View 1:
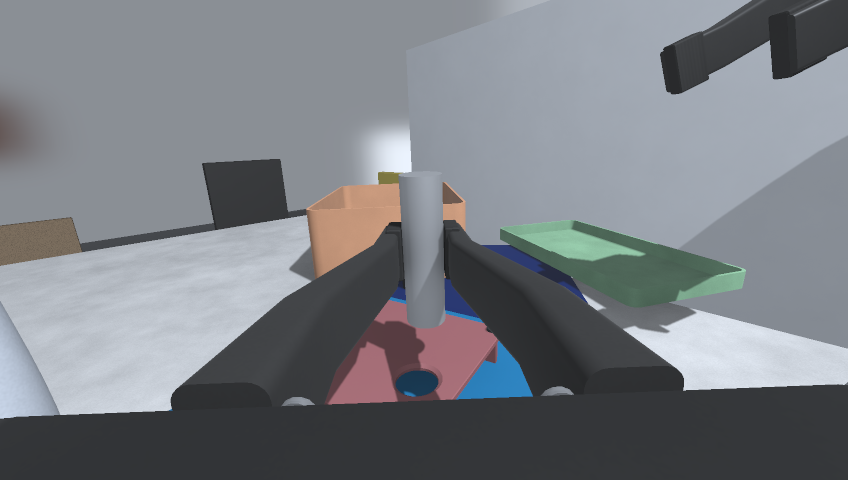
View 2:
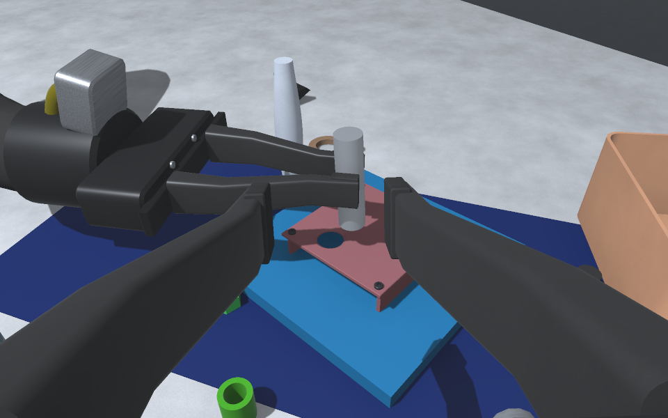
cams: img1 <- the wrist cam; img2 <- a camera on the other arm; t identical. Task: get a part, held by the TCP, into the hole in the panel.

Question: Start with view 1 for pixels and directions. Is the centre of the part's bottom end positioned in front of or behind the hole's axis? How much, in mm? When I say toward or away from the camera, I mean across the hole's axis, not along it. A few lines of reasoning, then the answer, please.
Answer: View 1: tip at (426,318), hole at (416,378)
View 2: tip at (352,222), hole at (330,237)
Let g be the gap along the axis, d the offset away from view 1's camera, and s the offset to the right in view 1
s ≈ 5.6 mm
In view 1 it looks 26.4 mm out along the axis: 0.8 g + 0.6 d - 0.01 s = 26.4
In view 2 it looks 15.0 mm across the axis (right is positive): 0.98 d - 0.17 s = 15.0
Solving: g = 20.9 mm, d = 16.3 mm
=> behind, 16.3 mm
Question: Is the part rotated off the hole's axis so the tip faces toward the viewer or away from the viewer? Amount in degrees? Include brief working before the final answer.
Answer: If it were straight, the part would be seen about 62° from end-on
It's seen about 59° from end-on
Its rear end leans 62 - 59 = 3° toward the viewer, so its tip points away from the viewer
=> away, 3 degrees
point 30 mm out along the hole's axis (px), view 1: (413,317)
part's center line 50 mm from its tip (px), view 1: (421,215)
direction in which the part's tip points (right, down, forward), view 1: [0.04, 0.95, 0.31]
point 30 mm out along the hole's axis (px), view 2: (329,204)
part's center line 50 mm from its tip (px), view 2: (349,159)
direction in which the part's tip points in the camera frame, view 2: [0.07, 0.80, 0.60]
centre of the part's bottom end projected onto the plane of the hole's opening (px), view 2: (351,245)
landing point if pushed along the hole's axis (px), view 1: (427,356)
